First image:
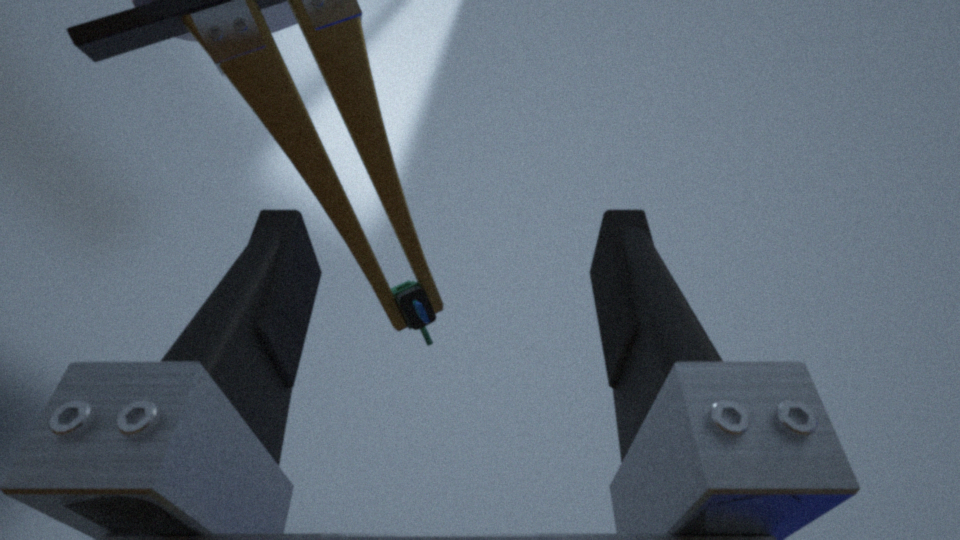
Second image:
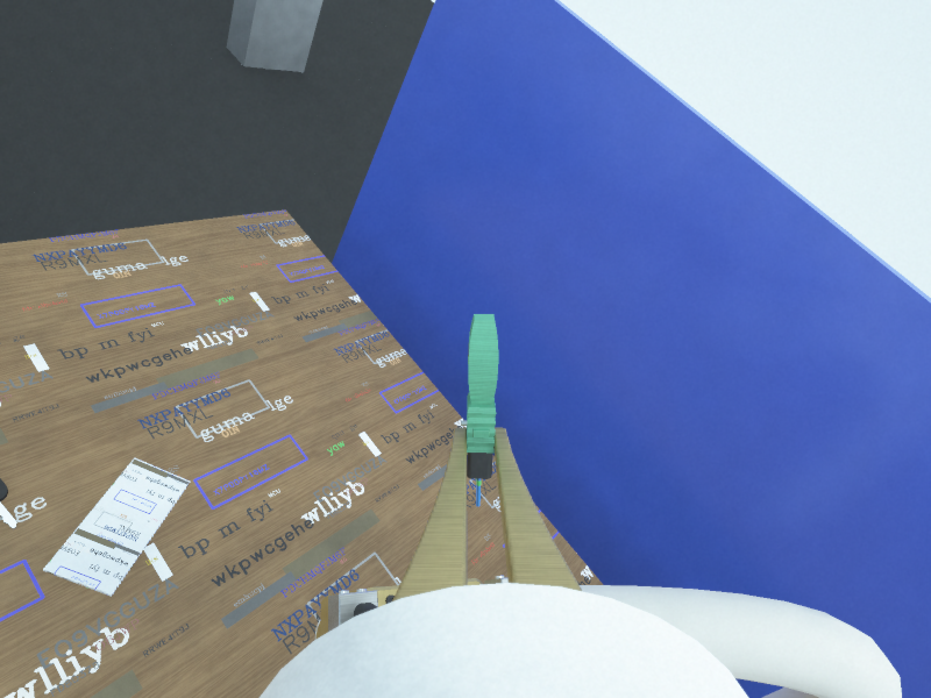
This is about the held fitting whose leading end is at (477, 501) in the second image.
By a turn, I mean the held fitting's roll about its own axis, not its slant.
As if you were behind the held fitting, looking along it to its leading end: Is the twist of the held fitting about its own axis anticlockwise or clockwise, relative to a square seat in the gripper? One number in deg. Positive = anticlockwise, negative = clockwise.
0
